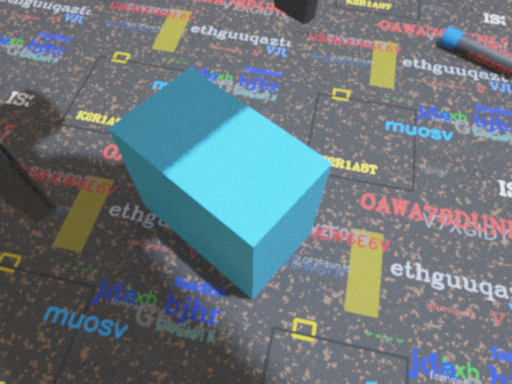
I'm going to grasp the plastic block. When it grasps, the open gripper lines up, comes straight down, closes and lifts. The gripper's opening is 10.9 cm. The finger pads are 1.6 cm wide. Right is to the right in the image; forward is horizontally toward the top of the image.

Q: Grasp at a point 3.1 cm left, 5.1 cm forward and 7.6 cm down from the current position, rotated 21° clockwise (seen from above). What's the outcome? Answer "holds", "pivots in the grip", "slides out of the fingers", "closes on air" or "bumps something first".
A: slides out of the fingers
